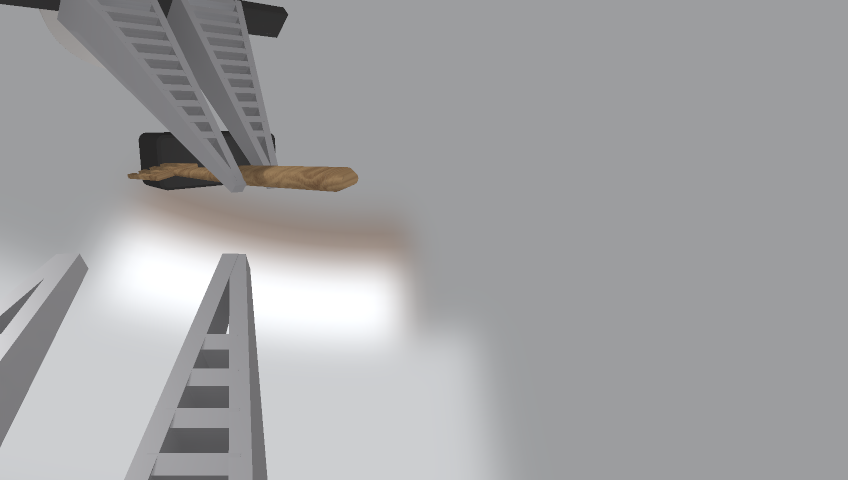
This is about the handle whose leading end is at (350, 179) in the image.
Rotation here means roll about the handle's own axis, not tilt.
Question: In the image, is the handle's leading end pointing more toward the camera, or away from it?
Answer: Toward
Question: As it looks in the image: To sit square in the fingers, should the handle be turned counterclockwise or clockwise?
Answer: Clockwise
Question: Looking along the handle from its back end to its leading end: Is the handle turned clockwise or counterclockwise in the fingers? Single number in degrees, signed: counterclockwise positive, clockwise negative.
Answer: -14
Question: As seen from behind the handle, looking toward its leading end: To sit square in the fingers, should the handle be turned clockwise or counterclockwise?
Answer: Counterclockwise
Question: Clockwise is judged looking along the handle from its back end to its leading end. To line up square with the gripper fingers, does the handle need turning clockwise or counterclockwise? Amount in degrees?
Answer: 14° counterclockwise
